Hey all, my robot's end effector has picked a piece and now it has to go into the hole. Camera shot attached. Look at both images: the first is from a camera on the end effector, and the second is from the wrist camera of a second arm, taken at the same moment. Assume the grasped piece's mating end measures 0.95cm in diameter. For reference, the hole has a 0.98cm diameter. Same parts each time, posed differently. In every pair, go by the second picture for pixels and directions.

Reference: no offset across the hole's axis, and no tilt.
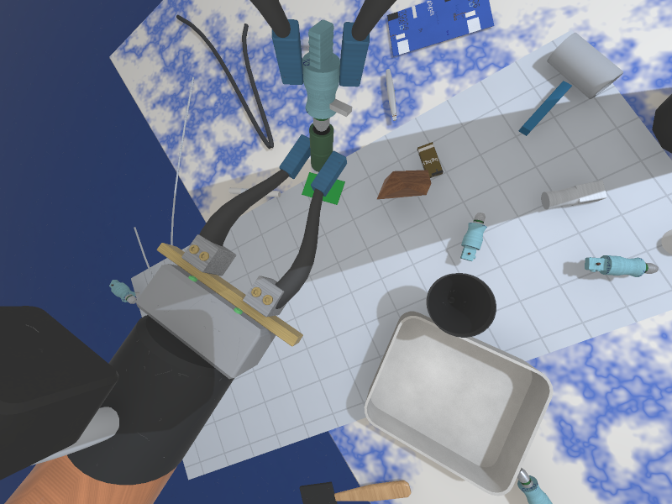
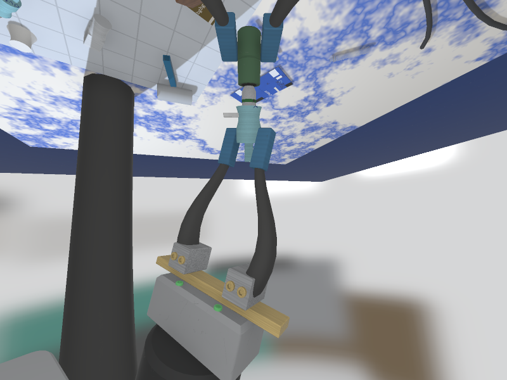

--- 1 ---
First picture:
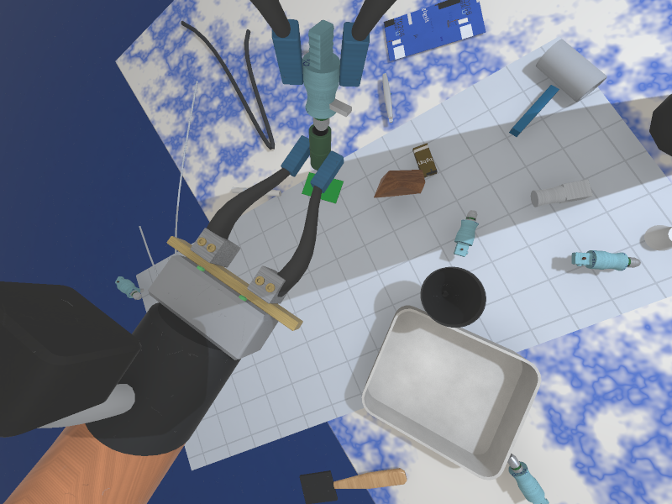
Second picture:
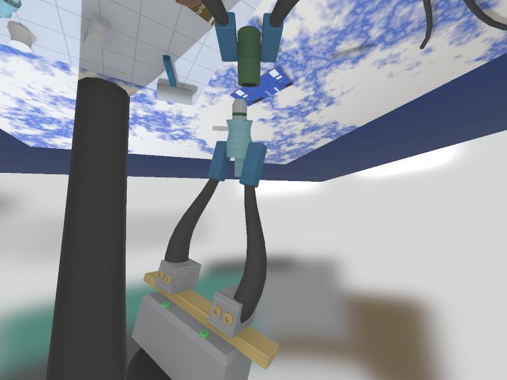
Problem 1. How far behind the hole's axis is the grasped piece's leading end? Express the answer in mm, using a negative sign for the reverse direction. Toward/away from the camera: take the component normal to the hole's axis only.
-7.2
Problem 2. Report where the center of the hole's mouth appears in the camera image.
[249, 84]
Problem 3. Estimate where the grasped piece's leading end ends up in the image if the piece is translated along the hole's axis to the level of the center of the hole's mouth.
[239, 82]
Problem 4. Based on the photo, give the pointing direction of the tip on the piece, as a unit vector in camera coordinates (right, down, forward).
[0.02, -0.96, -0.27]

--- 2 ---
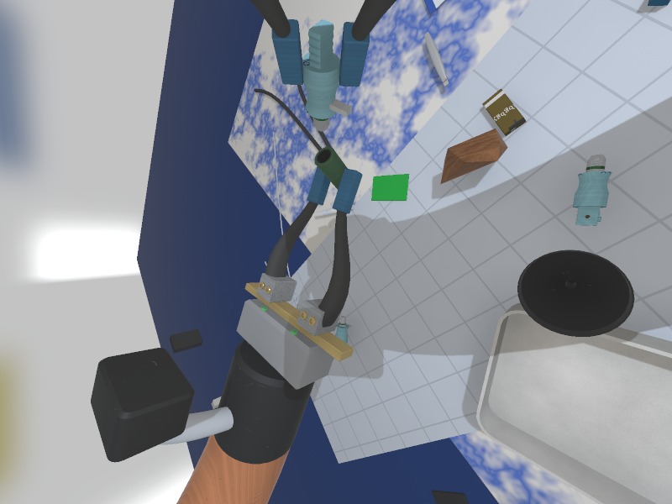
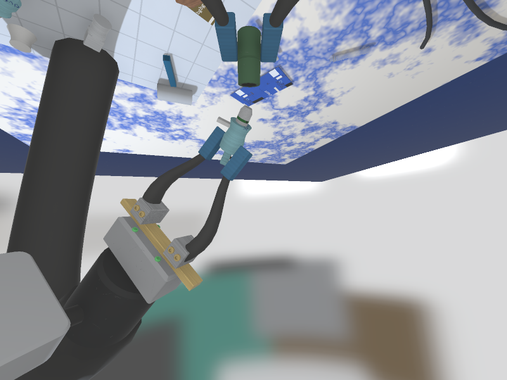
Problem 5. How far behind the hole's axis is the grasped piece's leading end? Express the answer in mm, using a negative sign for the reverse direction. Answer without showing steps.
10.2
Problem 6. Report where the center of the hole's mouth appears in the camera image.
[249, 84]
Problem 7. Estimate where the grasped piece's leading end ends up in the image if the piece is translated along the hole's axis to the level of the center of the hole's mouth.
[248, 88]
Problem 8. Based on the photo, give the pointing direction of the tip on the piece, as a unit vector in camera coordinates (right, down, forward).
[0.44, -0.73, -0.52]

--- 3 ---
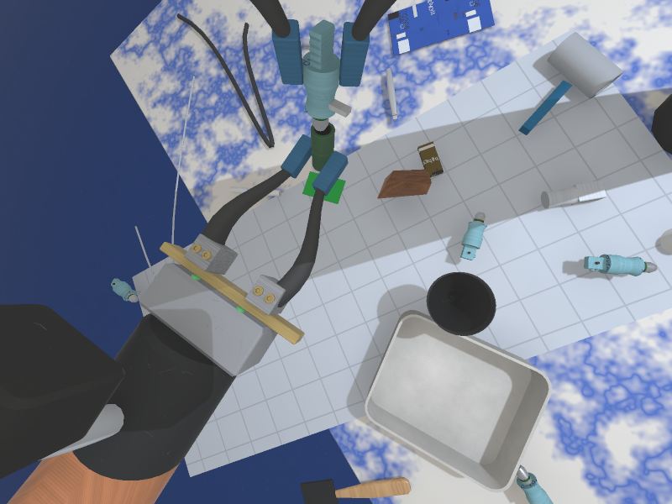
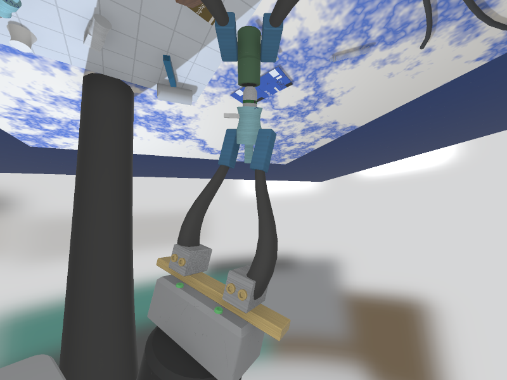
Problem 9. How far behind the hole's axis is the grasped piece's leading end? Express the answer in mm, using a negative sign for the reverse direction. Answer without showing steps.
-1.6
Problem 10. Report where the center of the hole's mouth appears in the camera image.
[249, 84]
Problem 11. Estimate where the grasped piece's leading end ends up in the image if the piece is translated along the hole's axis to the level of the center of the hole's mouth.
[250, 84]
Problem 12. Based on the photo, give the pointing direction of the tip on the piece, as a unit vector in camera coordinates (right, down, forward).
[0.03, -0.95, -0.30]

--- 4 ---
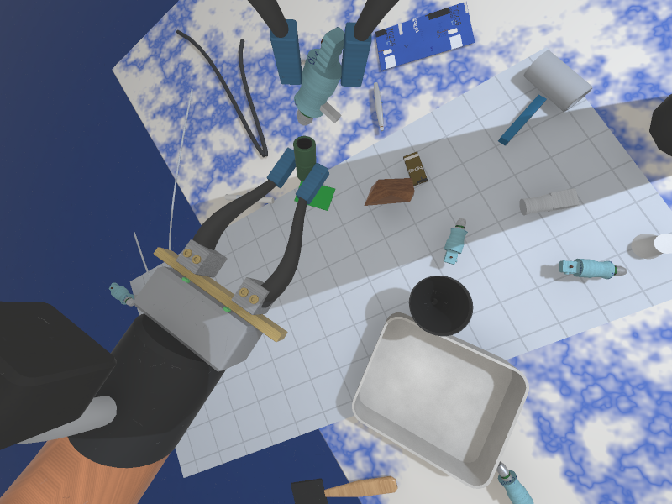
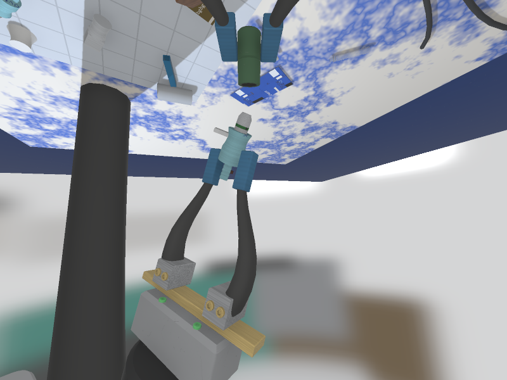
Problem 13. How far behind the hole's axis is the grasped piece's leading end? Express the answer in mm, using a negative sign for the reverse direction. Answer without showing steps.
-1.5
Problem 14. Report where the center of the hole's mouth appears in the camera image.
[249, 84]
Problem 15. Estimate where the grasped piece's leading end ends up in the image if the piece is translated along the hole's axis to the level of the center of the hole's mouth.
[246, 84]
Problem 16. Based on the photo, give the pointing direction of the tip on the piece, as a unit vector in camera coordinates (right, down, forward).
[0.37, -0.86, -0.36]
